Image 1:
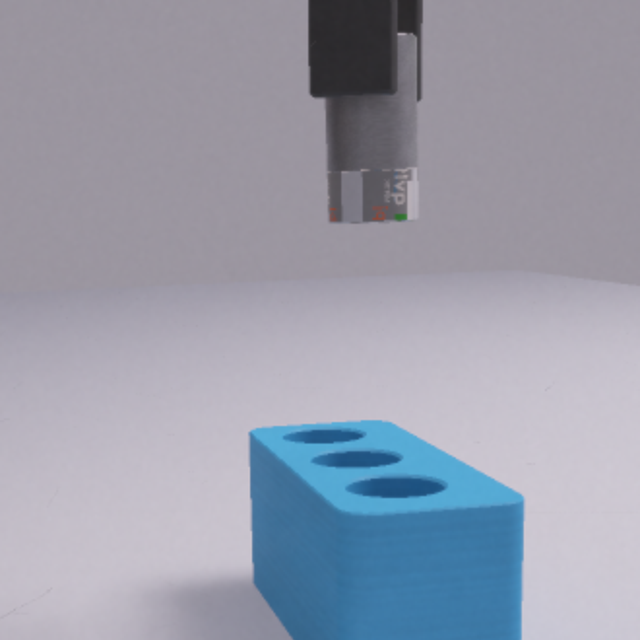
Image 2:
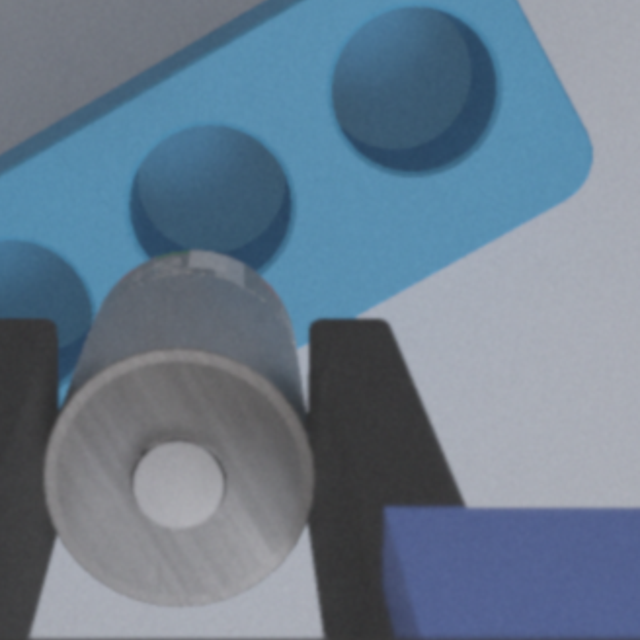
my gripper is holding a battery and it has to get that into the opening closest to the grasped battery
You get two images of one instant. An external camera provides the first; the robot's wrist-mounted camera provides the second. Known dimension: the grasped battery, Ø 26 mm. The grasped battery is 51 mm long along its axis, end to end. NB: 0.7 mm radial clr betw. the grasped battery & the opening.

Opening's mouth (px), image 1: [355, 457]
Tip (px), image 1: [373, 221]
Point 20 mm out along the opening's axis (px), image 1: [354, 392]
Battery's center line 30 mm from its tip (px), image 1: [371, 113]
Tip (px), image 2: [192, 351]
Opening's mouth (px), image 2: [210, 206]
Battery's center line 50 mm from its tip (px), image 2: [178, 480]
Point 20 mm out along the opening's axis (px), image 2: [209, 228]
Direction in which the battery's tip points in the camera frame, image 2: [0.01, -0.20, 0.98]
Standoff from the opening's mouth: 70 mm
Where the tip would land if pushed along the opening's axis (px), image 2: [201, 244]
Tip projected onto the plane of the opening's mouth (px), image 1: [374, 459]
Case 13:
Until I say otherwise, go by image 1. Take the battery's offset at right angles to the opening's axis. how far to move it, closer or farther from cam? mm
farther, 3 mm
